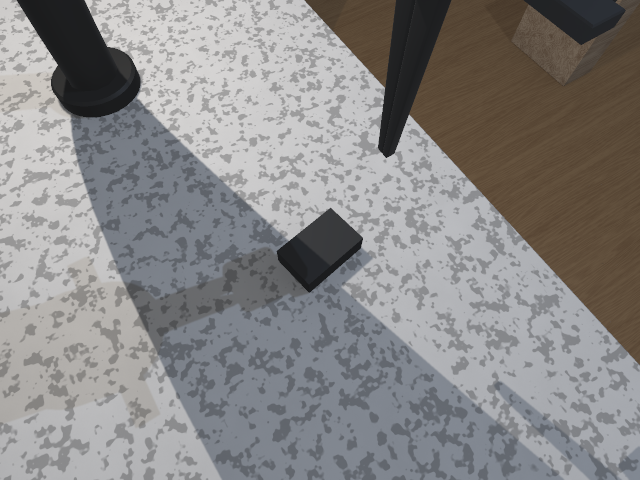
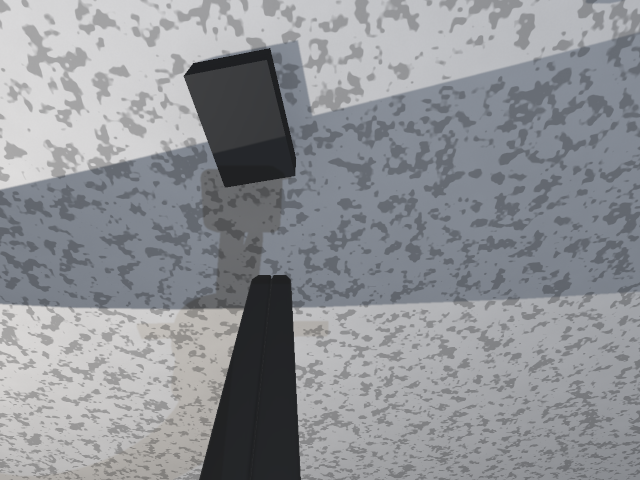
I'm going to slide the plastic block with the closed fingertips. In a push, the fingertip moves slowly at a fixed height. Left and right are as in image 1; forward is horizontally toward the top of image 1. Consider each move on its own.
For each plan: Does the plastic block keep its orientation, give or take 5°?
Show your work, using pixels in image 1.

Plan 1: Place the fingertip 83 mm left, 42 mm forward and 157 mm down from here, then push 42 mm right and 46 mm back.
Center of mass: (320, 249)
Path: (270, 218) to (315, 263)
Looking along the push, its line passes 12 mm right of the center of mass.
Pushing on the right turns it counterclockwise.
Answer: No.

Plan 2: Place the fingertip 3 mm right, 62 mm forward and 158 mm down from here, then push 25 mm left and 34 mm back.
Center of mass: (320, 249)
Path: (360, 201) to (335, 233)
The line of the push goes through the center of mass.
That leaves almost no lever to turn it.
Answer: Yes.

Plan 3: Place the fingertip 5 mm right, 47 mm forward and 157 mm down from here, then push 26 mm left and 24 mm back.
Center of mass: (320, 249)
Path: (363, 215) to (335, 238)
The line of the push goes through the center of mass.
That leaves almost no lever to turn it.
Answer: Yes.

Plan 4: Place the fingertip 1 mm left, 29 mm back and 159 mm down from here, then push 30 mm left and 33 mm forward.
Center of mass: (320, 249)
Path: (360, 291) to (326, 257)
The line of the push goes through the center of mass.
That leaves almost no lever to turn it.
Answer: Yes.

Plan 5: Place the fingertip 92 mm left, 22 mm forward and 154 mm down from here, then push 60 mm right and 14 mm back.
Center of mass: (320, 249)
Path: (258, 236) to (324, 251)
Looking along the push, its line passes 1 mm right of the center of mass.
The fingertip meets that side 34° from head-on, so it slides along it, and the force ends up right of the center of mass.
That turns it counterclockwise.
Answer: No.
